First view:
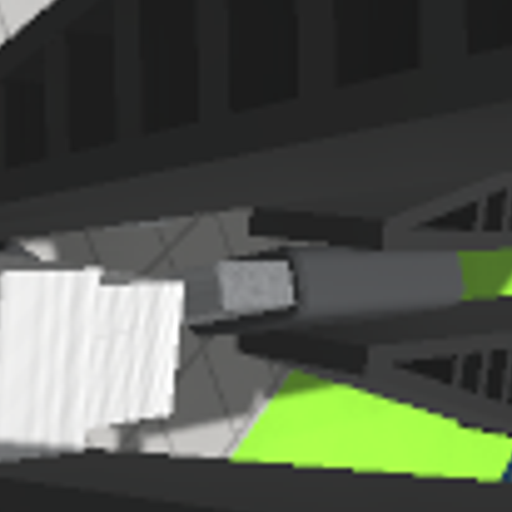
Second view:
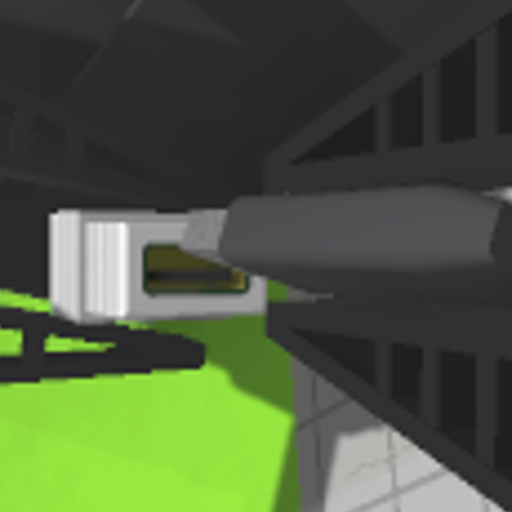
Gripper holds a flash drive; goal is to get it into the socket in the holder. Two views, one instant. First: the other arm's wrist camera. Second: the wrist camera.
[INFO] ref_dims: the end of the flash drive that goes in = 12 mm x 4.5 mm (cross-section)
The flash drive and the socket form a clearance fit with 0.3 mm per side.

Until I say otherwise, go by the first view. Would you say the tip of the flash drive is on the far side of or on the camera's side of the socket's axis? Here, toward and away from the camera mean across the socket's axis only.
Camera's side
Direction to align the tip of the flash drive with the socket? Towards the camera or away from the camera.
Away
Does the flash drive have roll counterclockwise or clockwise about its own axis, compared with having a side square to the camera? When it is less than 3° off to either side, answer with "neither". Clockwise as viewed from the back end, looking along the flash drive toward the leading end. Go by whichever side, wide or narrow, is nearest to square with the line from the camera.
Clockwise
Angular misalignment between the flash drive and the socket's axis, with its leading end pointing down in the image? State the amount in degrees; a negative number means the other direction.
0
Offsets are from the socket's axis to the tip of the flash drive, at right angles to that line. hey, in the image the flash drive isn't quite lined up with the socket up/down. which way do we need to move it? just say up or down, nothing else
down
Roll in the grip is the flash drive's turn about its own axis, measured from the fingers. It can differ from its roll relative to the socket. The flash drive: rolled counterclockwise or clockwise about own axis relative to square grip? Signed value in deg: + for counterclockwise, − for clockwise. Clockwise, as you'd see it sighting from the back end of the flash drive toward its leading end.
-18
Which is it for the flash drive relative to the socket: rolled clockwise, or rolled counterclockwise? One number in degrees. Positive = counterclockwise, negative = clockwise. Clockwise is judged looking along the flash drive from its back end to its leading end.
-18
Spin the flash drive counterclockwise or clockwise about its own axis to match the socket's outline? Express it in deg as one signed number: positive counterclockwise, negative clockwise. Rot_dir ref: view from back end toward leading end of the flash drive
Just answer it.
+18
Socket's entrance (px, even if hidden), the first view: [91, 331]
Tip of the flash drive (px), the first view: [166, 297]
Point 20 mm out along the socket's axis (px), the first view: [220, 320]
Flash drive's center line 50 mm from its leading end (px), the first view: [415, 283]
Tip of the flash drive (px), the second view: [231, 246]
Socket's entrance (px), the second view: [197, 268]
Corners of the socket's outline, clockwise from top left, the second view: [147, 247], [245, 247], [245, 289], [147, 291]
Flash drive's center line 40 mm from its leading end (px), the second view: [438, 247]
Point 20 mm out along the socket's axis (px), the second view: [273, 272]
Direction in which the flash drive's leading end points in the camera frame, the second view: [-0.51, -0.01, 0.86]
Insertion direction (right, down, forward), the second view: [-0.51, -0.01, 0.86]
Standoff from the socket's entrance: 10 mm
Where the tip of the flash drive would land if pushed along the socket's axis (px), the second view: [195, 246]
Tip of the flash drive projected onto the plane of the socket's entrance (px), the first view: [97, 301]
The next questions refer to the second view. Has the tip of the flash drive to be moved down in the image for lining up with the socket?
Yes
